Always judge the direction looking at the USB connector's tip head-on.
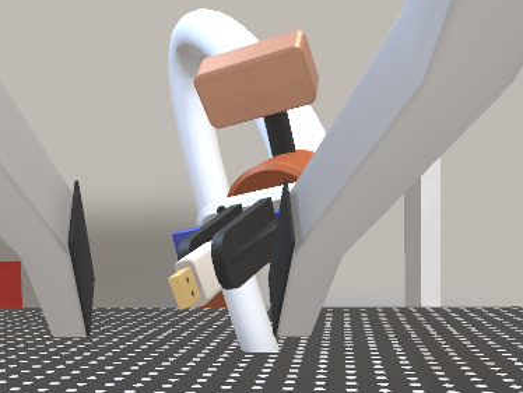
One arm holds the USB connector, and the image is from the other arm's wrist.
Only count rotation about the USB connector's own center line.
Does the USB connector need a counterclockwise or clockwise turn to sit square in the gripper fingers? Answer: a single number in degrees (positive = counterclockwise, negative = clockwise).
-6.8
